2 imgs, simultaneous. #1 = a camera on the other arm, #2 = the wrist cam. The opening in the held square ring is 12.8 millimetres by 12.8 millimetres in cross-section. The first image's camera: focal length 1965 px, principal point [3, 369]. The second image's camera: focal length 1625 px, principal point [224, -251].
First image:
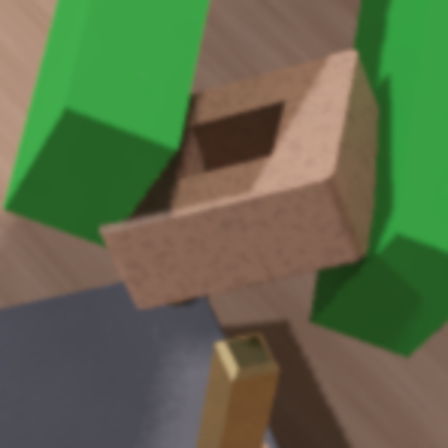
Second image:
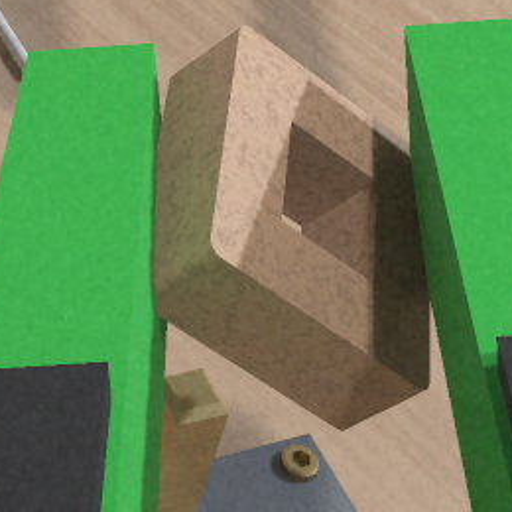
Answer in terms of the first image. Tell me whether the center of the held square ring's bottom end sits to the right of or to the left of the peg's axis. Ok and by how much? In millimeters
1.3 mm left
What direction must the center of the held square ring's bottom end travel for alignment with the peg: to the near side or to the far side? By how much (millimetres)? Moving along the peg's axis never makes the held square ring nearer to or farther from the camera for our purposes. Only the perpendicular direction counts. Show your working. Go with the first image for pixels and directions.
The first image: lower end at [263, 217], peg at [247, 351]
The second image: lower end at [254, 246], peg at [192, 389]
Let g be the gap along the axis, d the offset away from the first image's camera, and s the offset to the right in the first image
s ≈ -1.3 mm
In the first image it looks 16.8 mm out along the axis: 0.63 g + 0.77 d = 16.8
In the second image it looks 15.5 mm out along the axis: 0.7 g - 0.7 d - 0.12 s = 15.5
Solving: g = 24.1 mm, d = 2.1 mm
Answer: 2.1 mm to the near side
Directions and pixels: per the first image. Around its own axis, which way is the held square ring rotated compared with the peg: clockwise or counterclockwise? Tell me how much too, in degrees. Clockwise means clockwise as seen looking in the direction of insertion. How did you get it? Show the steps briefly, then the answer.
Across its lower end, its midline runs from [155, 243] to [377, 190]
Matched to the peg, that would run from [158, 272] to [369, 162]
So it's rolled about 28° clockwise
Answer: 28° clockwise
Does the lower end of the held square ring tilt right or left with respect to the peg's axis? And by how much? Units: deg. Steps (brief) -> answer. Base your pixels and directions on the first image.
Lower end at [263, 217]
10 mm back along its center line: [235, 152]
If it were straight, that would be at [274, 161]
The difference has a component of 40.6 px left
At about 8.28 px/mm, that's 40.6 / 8.28 = 4.9 mm
Its rear end leans asin(4.9 / 10) = 29° that way, so its lower end points right
Answer: 29° right
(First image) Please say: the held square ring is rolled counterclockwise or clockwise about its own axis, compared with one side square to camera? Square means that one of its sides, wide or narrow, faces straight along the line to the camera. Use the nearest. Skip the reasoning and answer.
Clockwise
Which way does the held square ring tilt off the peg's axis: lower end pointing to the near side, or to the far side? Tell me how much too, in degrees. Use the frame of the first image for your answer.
13° to the near side
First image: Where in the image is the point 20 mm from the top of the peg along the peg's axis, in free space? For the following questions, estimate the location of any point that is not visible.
[267, 253]
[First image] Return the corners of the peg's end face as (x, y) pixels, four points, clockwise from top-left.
[225, 342], [257, 334], [270, 361], [237, 369]
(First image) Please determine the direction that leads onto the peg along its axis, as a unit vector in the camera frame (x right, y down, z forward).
[-0.03, 0.61, 0.79]
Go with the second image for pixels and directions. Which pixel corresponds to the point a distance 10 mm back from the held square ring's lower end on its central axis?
[319, 207]
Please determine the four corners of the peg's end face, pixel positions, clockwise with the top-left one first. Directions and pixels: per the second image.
[165, 378], [201, 369], [219, 401], [183, 410]
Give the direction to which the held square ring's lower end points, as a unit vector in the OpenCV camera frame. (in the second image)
[-0.67, 0.56, 0.50]
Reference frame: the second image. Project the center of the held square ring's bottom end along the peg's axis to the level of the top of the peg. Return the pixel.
[202, 406]
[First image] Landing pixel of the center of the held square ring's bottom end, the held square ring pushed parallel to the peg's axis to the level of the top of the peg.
[240, 337]
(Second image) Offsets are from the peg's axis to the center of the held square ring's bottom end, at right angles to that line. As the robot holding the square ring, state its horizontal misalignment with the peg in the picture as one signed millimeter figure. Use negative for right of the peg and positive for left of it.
-1.7 mm
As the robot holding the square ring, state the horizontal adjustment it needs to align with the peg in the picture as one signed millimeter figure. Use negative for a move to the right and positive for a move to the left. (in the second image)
+1.7 mm
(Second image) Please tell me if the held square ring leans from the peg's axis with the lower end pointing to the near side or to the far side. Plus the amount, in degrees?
7° to the far side
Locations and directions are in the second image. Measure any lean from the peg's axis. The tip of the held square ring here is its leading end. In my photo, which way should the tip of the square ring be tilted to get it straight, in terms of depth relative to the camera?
Toward the camera
